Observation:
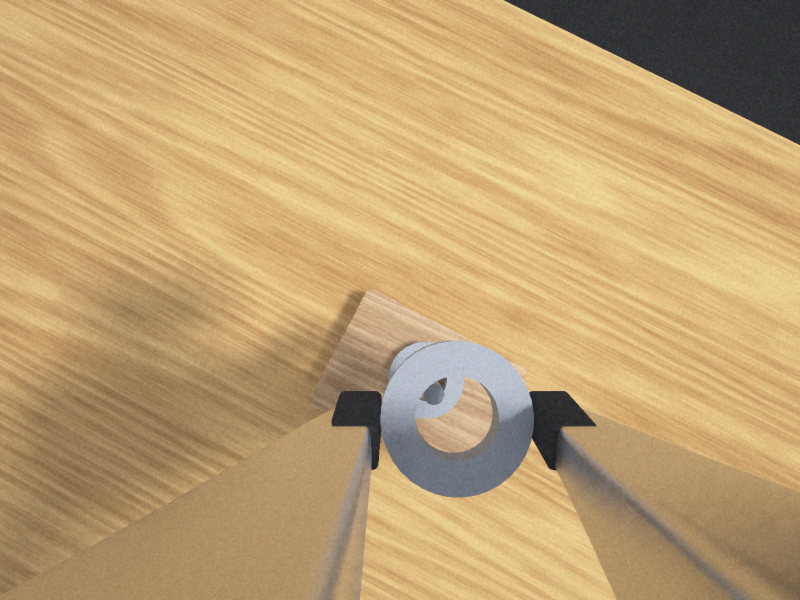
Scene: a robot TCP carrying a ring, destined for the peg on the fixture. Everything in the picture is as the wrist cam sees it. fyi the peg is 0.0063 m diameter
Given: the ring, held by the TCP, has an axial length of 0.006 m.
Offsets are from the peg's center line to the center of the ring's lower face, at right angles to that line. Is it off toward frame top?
Yes
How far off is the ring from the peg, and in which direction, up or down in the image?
2.3 mm up
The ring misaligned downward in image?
No
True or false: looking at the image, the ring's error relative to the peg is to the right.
True
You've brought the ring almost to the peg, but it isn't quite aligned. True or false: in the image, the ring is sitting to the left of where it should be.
False
